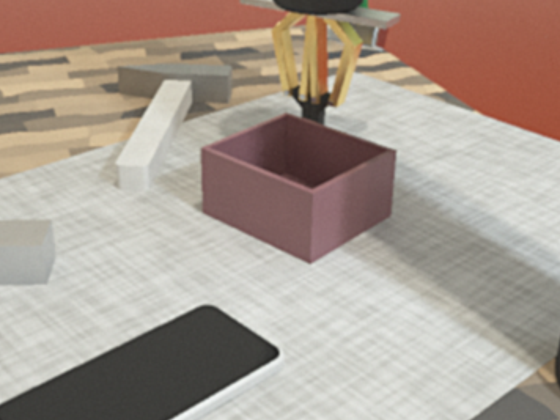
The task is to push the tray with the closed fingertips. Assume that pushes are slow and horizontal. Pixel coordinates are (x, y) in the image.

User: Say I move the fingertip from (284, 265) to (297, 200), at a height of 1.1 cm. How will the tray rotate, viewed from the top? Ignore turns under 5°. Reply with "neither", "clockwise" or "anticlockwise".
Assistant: anticlockwise
